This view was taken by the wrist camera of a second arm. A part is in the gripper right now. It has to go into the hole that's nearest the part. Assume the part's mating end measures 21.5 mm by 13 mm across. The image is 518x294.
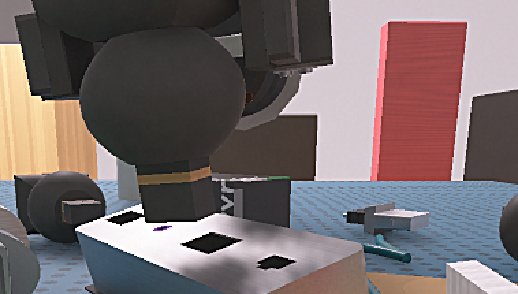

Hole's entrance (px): (210, 242)
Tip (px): (180, 218)
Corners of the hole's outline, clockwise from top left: (180, 244), (211, 232), (241, 240), (208, 253)
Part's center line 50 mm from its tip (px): (157, 64)
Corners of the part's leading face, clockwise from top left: (146, 222), (166, 215), (214, 214), (195, 221)
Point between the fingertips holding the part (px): (149, 35)
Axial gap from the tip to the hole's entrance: 1.22 cm
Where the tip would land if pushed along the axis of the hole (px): (189, 251)
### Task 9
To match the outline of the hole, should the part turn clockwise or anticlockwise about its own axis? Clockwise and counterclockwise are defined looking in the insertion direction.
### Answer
Clockwise
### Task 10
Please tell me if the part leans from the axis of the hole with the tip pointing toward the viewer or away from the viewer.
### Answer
Toward
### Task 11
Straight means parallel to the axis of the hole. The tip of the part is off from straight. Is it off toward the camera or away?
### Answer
toward
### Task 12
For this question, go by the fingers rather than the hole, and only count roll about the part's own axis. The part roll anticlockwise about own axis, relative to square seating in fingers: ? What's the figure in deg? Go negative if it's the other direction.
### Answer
-20
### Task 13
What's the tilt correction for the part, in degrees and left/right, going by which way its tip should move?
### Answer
6° right
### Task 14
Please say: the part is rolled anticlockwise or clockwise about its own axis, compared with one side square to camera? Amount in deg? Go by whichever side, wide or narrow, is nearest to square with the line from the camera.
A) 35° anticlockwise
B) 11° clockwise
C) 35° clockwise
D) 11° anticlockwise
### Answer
C
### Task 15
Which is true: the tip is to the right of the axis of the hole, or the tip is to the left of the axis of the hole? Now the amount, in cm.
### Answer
Left, 0.81 cm
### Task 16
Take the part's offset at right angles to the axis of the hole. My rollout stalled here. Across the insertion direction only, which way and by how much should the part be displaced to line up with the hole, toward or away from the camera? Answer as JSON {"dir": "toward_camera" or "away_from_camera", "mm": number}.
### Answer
{"dir": "away_from_camera", "mm": 4.2}
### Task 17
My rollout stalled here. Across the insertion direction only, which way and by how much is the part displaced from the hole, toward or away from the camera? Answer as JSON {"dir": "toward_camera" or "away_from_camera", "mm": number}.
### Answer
{"dir": "toward_camera", "mm": 4.2}
